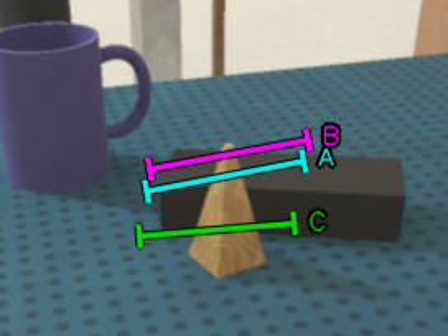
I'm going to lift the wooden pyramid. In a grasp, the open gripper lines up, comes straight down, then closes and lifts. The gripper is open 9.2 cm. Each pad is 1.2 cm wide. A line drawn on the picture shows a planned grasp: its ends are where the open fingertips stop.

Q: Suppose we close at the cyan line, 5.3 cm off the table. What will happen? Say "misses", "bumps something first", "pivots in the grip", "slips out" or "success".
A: success
